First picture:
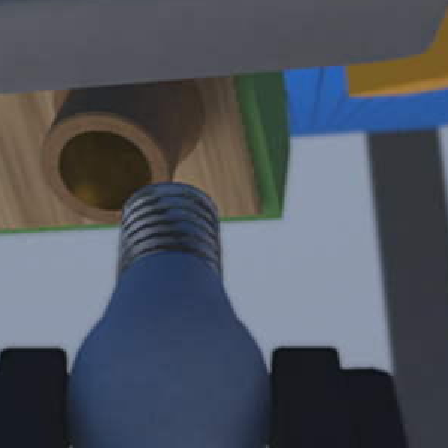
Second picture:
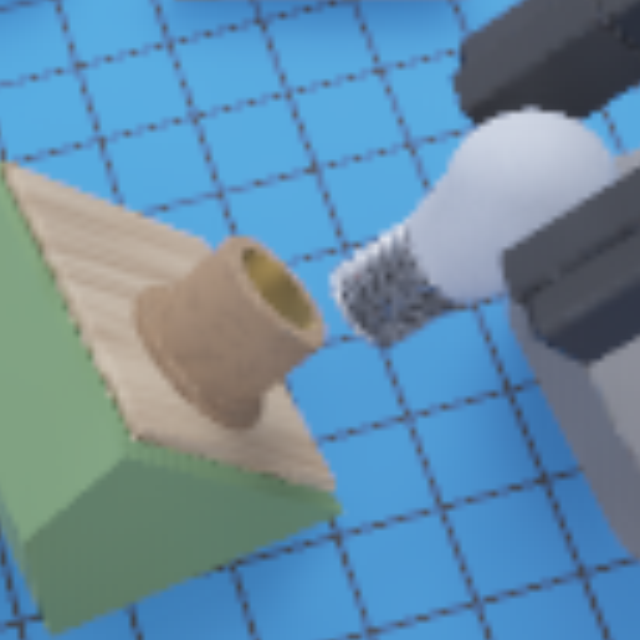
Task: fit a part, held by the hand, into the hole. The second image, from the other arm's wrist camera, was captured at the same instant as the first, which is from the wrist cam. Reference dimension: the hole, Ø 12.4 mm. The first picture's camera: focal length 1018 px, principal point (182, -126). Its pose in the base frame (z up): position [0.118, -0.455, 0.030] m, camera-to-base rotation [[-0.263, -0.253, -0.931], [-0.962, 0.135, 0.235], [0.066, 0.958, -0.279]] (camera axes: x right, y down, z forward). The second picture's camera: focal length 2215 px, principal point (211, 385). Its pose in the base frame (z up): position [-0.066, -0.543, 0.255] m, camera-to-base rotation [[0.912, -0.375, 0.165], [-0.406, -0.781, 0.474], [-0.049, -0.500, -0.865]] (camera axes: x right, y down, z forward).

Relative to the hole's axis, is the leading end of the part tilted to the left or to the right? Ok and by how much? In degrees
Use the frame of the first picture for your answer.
left, 10.6 degrees
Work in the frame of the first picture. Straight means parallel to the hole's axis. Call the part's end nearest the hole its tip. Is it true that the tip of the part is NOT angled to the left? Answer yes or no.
no
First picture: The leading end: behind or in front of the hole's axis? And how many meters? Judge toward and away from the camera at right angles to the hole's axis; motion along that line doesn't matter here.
in front, 0.0037 m
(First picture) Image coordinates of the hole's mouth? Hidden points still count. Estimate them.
(104, 171)
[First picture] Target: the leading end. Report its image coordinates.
(169, 218)
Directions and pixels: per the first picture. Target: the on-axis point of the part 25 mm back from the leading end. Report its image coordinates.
(169, 402)
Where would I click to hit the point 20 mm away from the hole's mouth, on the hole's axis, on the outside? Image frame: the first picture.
(60, 285)
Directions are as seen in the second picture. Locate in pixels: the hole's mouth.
(278, 289)
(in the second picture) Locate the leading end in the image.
(361, 307)
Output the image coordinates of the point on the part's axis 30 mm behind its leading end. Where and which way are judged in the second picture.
(569, 176)
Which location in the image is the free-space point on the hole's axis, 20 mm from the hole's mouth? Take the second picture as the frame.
(400, 184)
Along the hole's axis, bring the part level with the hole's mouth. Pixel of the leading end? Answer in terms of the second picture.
(309, 351)
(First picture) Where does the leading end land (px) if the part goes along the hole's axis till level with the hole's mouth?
(182, 173)
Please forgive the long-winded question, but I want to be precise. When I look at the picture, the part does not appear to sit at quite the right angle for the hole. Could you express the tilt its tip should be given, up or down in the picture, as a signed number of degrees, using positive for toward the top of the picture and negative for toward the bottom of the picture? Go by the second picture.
-6.6°
